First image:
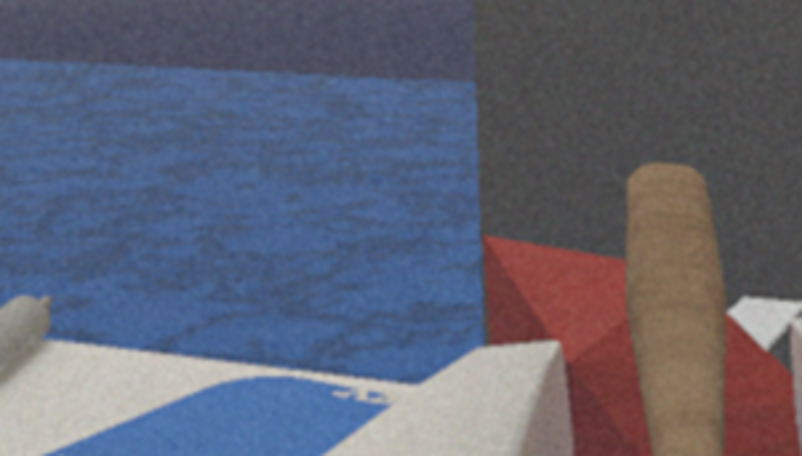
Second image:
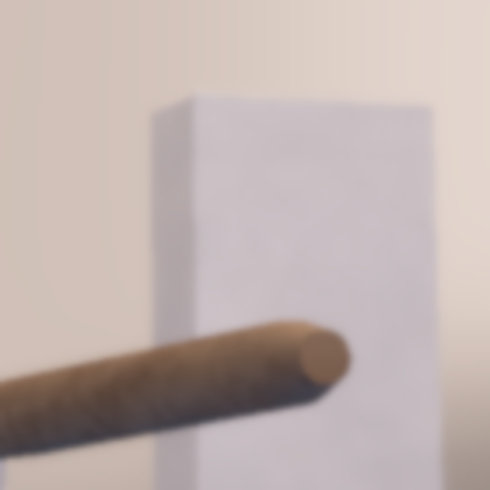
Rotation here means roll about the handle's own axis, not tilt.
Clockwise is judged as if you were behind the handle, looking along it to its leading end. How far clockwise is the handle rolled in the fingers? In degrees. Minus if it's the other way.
+10.7
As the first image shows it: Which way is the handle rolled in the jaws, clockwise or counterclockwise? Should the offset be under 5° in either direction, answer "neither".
clockwise
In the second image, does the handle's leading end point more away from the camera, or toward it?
toward
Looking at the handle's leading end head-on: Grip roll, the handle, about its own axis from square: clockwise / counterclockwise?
counterclockwise
